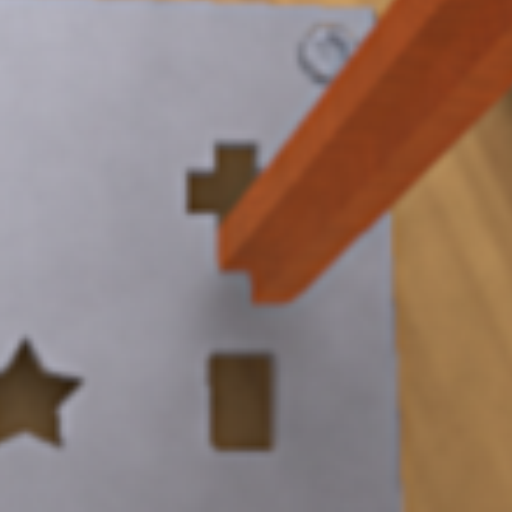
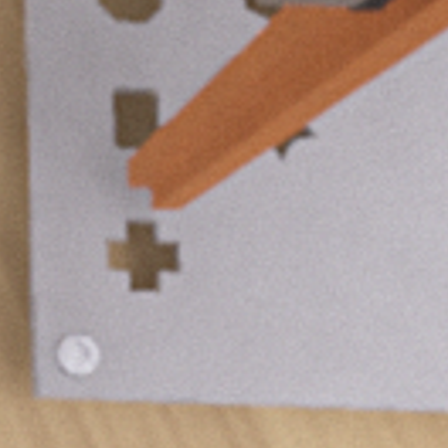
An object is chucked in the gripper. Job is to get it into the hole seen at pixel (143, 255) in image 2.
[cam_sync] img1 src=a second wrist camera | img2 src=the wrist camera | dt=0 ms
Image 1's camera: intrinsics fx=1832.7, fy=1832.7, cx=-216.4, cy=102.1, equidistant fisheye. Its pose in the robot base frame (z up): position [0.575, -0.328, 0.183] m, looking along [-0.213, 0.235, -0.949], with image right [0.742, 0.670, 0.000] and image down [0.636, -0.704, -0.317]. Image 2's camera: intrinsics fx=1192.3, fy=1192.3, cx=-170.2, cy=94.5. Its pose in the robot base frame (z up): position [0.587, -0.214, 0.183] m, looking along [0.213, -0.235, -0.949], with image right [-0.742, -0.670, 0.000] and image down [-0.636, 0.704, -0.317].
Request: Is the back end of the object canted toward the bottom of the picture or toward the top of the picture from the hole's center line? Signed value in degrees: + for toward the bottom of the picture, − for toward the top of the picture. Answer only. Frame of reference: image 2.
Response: 2
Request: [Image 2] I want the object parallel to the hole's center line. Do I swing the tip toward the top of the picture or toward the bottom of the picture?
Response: Down
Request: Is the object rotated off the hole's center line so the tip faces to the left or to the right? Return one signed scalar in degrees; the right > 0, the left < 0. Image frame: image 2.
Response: 1
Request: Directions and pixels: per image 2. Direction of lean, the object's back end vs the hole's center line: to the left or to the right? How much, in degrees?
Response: Left, 1°
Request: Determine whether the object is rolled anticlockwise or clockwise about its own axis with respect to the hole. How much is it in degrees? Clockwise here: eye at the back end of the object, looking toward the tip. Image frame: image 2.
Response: Anticlockwise, 1°
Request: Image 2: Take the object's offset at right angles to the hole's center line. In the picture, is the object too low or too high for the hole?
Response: It's too high in the picture.
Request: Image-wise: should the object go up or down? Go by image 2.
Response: Down
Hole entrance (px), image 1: [237, 192]
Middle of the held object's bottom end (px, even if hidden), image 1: [266, 253]
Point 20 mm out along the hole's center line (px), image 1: [293, 127]
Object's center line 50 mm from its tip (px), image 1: [467, 26]
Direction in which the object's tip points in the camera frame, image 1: [-0.01, 0.36, 0.93]
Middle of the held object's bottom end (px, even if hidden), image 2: [162, 176]
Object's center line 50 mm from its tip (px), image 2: [304, 59]
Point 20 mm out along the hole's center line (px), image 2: [184, 224]
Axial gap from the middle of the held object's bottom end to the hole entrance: 10 mm
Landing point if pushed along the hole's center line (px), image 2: [142, 195]
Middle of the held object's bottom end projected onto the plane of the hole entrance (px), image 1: [238, 281]
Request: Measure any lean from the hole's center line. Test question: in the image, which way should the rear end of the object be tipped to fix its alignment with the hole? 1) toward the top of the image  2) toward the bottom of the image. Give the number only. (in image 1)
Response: 2
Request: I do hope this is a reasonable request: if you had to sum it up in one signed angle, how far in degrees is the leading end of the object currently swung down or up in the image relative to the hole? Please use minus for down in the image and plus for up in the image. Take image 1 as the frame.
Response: -2°
